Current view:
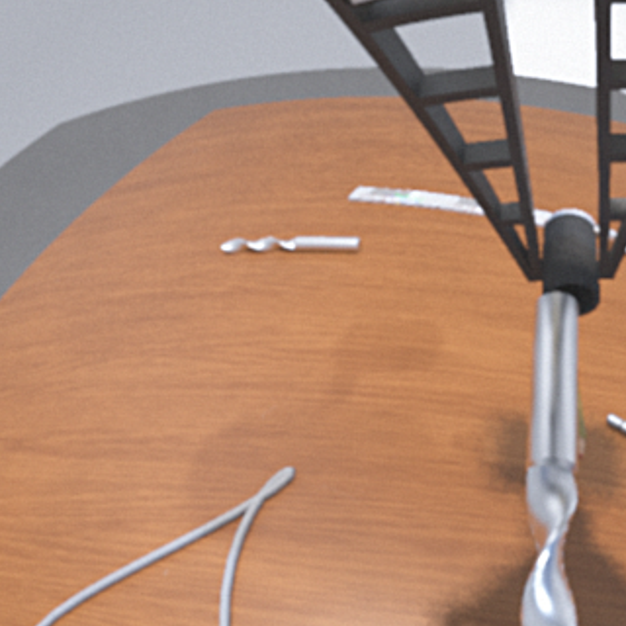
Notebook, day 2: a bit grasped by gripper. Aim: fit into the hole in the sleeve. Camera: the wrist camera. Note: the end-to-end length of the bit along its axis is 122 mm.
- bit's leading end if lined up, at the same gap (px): [571, 305]
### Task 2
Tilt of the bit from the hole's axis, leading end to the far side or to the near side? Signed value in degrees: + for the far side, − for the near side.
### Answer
+1
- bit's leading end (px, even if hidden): [556, 304]
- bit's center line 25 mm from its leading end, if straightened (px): [557, 373]
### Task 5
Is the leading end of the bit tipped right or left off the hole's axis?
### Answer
right
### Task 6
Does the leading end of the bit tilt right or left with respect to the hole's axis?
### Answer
right
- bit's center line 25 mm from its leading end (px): [554, 372]
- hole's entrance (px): [571, 299]
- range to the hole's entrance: 16.9 cm
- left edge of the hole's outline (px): [548, 300]
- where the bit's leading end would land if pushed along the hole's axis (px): [556, 298]
